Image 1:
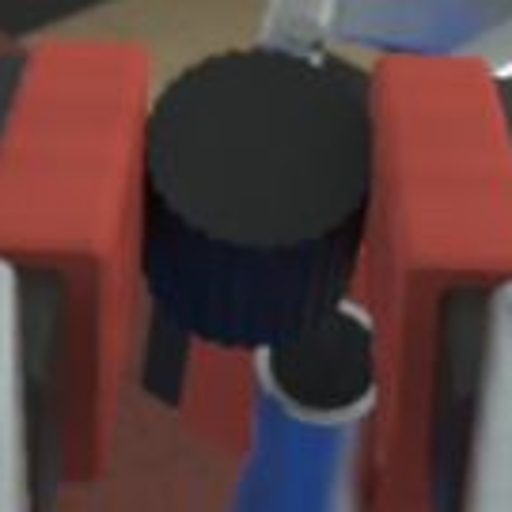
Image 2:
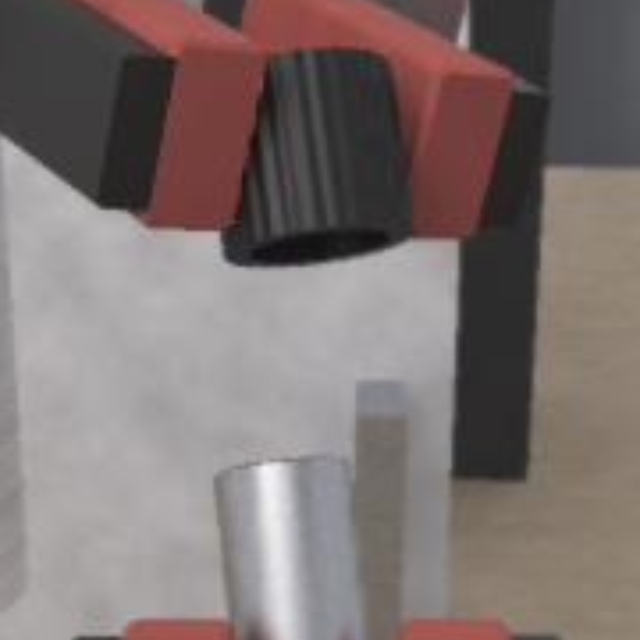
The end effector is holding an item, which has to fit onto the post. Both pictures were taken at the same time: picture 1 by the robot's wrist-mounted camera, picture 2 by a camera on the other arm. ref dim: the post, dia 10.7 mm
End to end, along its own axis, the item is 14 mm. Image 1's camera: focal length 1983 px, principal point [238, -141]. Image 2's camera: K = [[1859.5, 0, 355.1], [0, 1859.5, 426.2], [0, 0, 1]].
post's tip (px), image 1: [324, 358]
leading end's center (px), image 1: [248, 251]
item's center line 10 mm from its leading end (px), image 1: [256, 175]
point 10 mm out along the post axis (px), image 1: [330, 297]
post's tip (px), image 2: [281, 467]
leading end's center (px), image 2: [319, 246]
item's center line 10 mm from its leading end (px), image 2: [303, 125]
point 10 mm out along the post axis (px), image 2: [267, 339]
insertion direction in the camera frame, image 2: [0.12, 0.98, -0.13]
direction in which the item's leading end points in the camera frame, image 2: [0.14, 0.99, -0.09]
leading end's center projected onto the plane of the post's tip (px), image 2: [345, 465]
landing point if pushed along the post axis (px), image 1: [243, 362]

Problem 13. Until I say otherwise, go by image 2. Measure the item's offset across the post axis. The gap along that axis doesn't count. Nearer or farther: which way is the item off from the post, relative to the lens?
Farther

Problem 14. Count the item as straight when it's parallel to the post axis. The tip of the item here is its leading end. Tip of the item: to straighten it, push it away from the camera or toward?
Toward
